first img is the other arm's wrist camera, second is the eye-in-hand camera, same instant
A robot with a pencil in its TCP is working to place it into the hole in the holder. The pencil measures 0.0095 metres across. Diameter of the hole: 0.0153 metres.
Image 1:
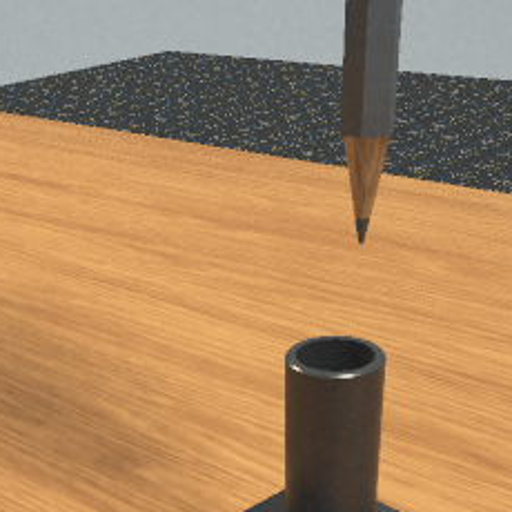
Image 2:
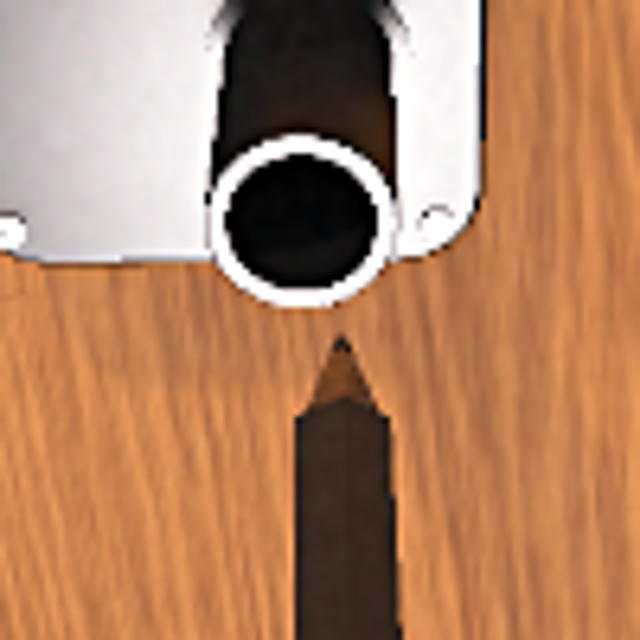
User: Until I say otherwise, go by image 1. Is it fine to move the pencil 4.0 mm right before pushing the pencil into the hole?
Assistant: No. That move goes the wrong way. Move the pencil 4.0 mm left. Then slide it straight in.

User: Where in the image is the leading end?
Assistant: x=360, y=242

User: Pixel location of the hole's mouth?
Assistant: x=335, y=354

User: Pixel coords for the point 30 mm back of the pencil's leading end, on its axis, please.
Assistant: x=370, y=61

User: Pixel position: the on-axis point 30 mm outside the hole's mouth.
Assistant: x=340, y=195

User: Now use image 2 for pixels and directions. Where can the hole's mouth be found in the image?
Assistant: x=301, y=223

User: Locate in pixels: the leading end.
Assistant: x=340, y=338

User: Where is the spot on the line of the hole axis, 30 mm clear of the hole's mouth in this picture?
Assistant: x=295, y=368

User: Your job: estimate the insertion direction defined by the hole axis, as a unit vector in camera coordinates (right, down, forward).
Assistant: [-0.01, -0.57, 0.82]

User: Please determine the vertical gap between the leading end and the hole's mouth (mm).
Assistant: 21.1 mm

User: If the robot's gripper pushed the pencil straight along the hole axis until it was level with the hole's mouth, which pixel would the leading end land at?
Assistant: x=341, y=239

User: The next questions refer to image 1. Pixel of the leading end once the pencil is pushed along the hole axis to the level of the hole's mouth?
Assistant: x=356, y=350

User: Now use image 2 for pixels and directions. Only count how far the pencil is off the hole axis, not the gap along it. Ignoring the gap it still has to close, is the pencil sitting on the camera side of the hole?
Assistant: No
